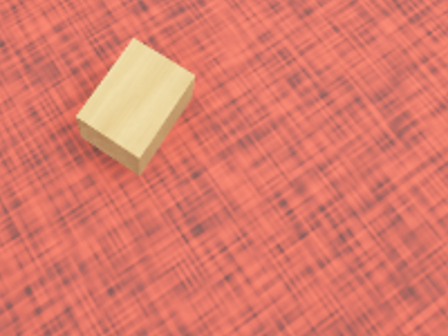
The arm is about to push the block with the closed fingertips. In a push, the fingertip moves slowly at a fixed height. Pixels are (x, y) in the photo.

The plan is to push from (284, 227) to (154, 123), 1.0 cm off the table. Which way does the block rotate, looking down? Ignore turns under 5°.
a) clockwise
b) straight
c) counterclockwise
b

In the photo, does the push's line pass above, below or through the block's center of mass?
Through it

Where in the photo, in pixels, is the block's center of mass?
(136, 106)
